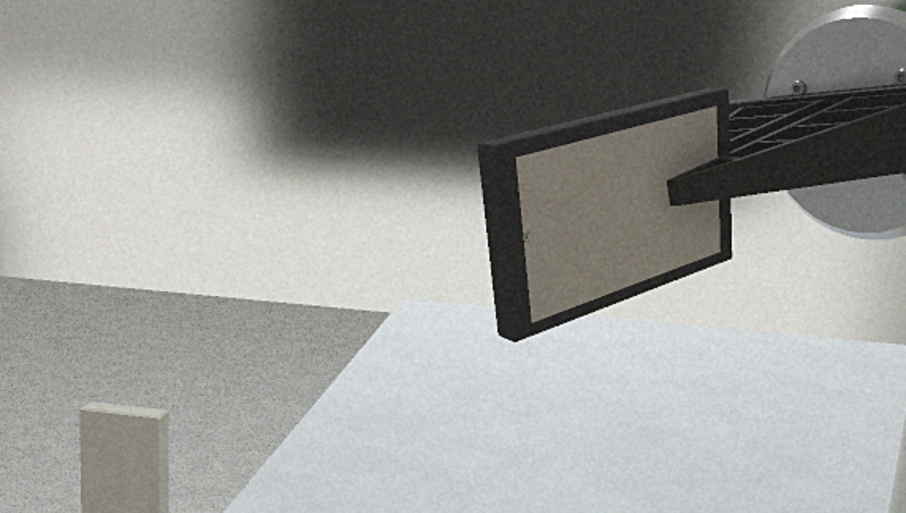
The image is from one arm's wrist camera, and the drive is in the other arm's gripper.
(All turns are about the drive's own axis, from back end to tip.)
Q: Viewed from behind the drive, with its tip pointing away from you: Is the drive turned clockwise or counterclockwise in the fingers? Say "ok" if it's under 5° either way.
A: counterclockwise
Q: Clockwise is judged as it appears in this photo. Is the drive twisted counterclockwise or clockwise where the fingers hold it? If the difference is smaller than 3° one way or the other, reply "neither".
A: clockwise
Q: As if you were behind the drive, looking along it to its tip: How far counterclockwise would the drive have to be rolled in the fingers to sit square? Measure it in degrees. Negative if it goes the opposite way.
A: -7
